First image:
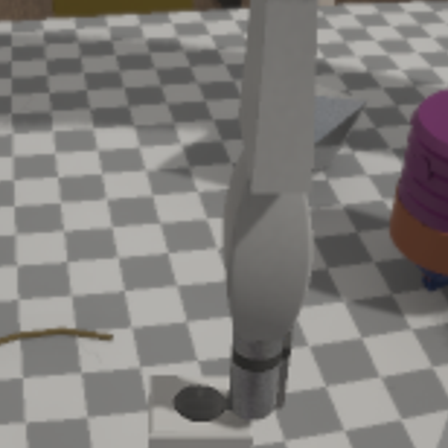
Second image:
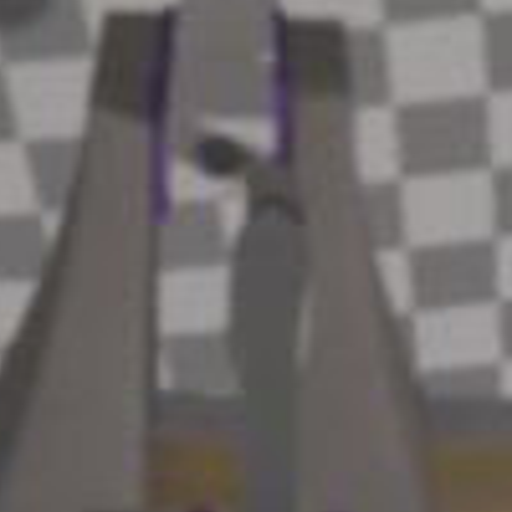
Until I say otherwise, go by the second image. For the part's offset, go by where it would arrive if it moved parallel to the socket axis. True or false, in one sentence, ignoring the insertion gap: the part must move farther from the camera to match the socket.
False, it must not move farther from the camera.
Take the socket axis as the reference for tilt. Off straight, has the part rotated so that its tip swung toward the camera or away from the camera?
Away from the camera
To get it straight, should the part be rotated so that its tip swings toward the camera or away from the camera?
Toward the camera
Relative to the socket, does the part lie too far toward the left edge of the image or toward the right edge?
It lies too far toward the right edge.
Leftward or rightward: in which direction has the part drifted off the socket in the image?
Rightward
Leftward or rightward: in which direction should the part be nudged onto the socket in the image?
Leftward
